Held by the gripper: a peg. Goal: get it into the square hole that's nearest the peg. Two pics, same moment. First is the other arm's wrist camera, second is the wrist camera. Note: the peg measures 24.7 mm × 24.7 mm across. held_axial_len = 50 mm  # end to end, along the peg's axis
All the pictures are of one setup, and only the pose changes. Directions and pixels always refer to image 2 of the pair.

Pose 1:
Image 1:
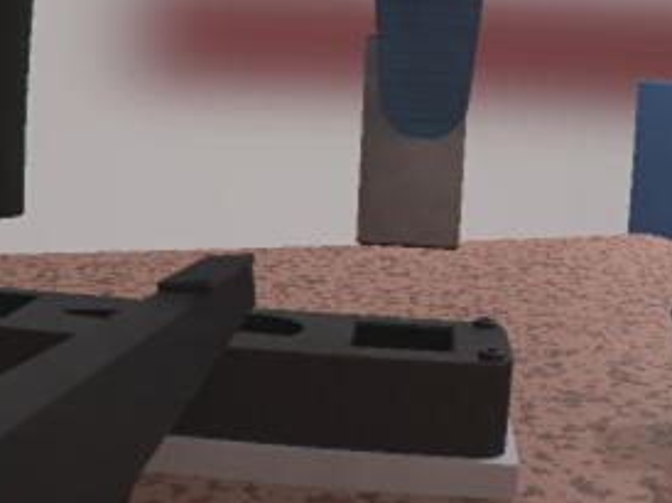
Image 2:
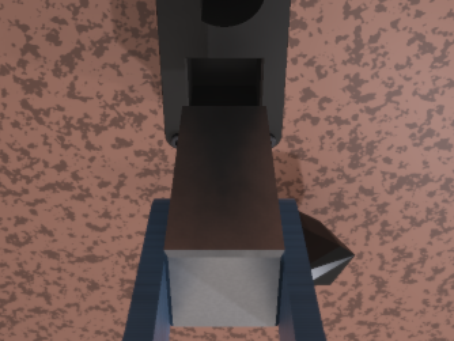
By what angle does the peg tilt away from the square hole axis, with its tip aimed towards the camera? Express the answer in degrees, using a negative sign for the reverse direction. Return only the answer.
0
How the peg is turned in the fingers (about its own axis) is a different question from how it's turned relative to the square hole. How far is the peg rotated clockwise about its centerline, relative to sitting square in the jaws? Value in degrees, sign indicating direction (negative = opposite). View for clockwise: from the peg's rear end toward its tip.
0
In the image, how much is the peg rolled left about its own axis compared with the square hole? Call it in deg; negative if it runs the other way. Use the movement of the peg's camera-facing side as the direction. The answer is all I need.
0
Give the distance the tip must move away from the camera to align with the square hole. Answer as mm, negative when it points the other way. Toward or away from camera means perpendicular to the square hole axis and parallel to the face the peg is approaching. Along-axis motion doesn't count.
0.0
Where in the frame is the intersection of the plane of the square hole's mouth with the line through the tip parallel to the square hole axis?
(224, 90)

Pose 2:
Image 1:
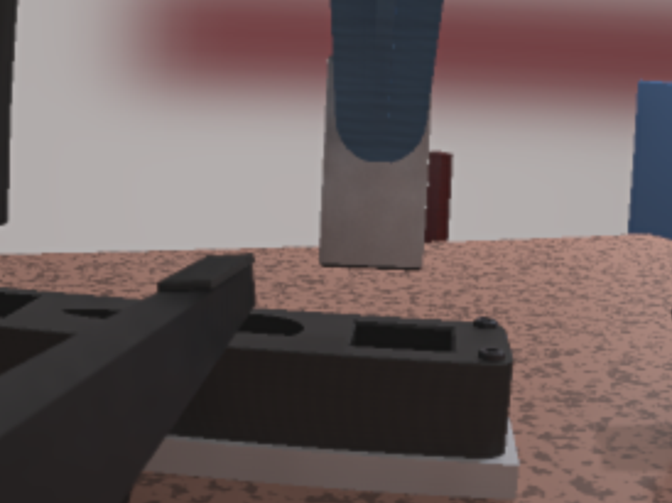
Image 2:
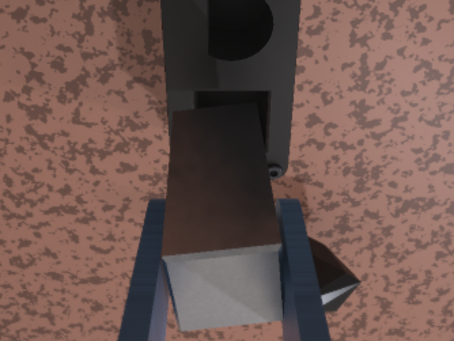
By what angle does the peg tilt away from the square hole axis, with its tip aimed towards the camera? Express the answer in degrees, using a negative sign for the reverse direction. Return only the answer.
0
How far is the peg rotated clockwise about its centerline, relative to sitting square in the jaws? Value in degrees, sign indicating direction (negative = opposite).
-6
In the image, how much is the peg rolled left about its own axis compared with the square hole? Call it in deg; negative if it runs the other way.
6
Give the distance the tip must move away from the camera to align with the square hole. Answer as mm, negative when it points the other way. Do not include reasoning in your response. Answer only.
9.5
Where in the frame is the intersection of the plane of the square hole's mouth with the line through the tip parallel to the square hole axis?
(219, 100)

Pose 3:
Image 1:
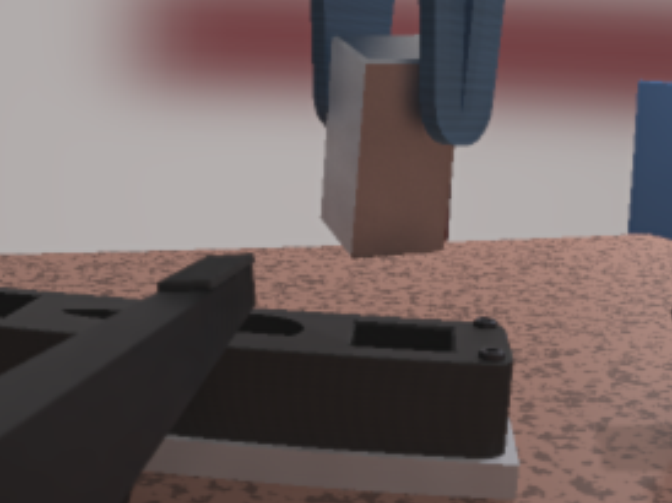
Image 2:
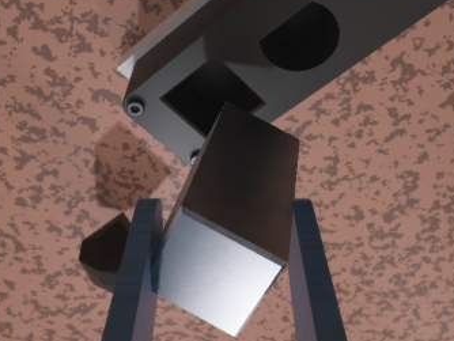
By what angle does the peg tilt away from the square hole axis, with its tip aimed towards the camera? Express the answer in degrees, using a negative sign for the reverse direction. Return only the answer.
-10
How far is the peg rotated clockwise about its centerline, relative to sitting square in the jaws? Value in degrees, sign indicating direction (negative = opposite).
25
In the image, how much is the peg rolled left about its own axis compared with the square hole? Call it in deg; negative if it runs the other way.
24
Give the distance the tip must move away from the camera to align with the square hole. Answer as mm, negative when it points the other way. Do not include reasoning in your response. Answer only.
-1.0
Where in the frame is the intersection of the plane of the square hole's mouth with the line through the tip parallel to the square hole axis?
(242, 103)

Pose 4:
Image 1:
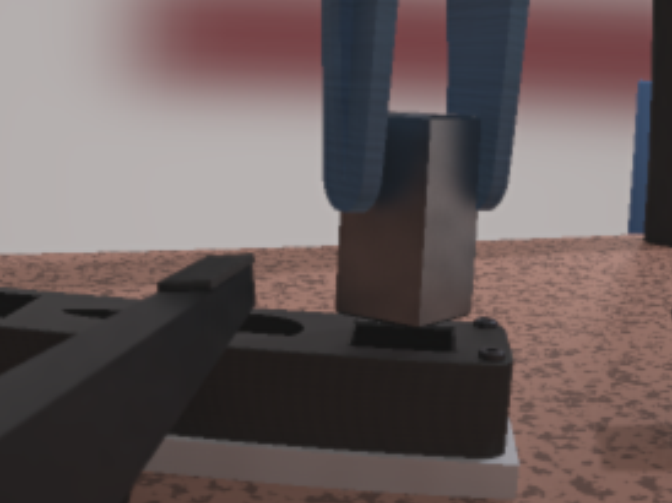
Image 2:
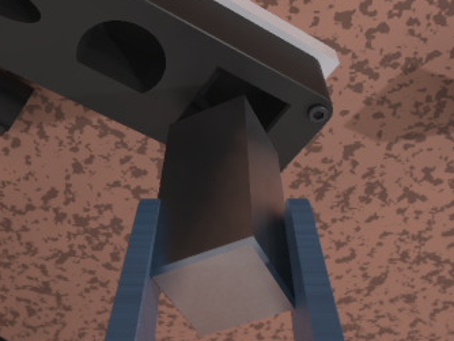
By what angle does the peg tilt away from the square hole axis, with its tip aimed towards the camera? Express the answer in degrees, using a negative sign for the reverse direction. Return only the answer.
-1
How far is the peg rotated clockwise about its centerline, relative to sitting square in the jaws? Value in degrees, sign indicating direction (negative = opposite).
-26
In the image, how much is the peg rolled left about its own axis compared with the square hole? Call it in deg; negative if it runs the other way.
-32
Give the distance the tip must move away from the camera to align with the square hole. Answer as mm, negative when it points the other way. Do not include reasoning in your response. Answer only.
-3.3
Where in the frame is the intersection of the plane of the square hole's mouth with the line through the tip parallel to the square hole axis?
(224, 123)

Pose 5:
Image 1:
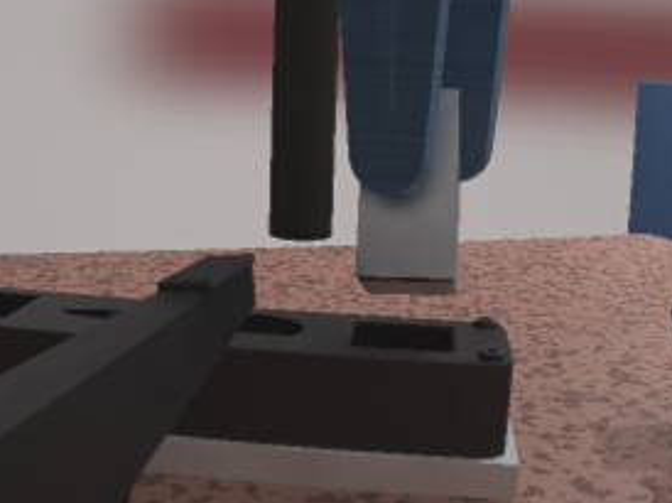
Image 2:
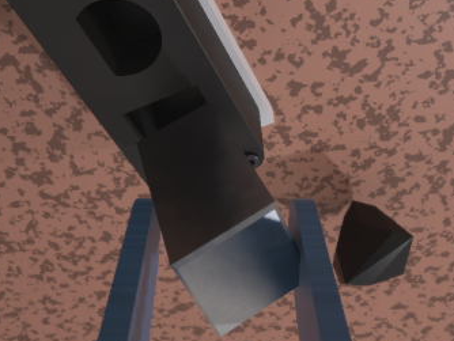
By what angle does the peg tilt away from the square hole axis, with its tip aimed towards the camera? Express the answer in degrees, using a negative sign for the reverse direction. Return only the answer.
-12
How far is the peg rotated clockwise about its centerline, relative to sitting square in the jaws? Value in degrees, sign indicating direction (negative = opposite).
-24
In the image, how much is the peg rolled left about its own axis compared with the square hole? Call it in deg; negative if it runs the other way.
-4
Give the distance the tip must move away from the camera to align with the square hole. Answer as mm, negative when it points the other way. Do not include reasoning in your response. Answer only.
1.9
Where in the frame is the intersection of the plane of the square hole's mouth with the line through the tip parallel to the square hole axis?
(192, 126)

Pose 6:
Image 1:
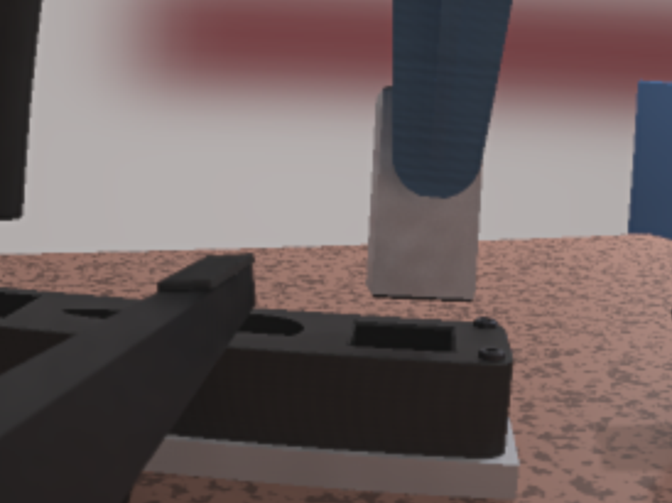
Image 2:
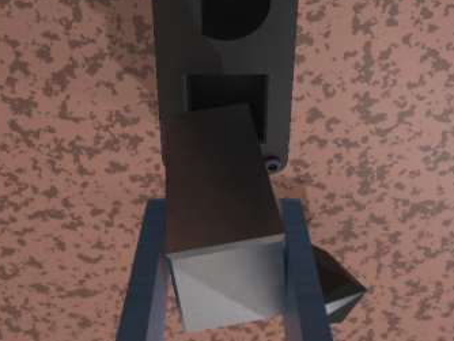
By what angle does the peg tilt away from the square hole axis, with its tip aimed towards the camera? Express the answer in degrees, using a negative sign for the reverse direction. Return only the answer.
0
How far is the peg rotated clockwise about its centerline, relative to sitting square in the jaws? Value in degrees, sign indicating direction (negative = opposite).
-6
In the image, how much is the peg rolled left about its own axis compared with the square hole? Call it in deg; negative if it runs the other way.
6
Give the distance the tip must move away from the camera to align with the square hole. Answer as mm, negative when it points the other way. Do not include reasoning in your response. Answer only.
-3.3
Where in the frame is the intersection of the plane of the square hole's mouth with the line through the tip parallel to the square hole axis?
(212, 118)
